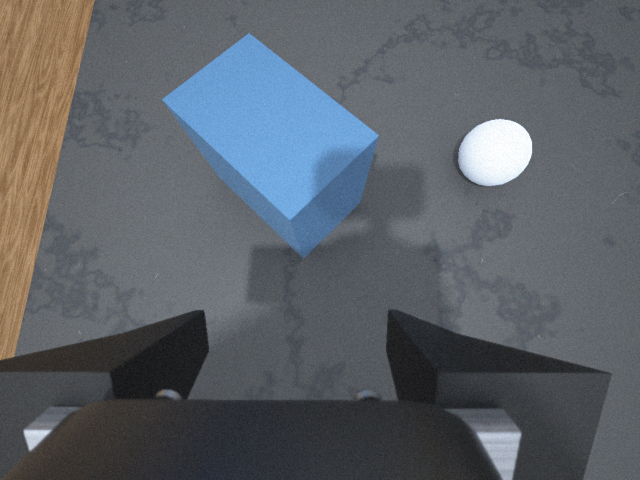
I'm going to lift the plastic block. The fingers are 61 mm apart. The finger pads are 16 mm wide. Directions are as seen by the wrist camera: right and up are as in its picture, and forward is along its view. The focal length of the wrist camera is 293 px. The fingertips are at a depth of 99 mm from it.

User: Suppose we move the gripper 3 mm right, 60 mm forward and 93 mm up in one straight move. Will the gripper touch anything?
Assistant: Yes

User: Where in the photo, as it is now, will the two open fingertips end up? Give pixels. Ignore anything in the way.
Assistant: [255, 124] and [367, 123]

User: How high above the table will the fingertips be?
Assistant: 78 mm

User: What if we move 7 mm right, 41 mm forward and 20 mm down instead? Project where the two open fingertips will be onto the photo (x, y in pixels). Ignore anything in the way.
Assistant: [254, 346] and [382, 346]

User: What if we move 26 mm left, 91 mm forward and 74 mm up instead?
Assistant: [221, 174] and [315, 173]

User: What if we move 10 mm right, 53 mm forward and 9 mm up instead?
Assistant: [264, 281] and [381, 280]

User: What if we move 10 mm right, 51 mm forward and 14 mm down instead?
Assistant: [265, 327] and [384, 327]

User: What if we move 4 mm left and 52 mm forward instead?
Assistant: [238, 299] and [356, 299]

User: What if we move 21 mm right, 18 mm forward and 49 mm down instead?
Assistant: [277, 439] and [430, 440]

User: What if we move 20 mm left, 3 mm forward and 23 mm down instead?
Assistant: [152, 392] and [326, 393]
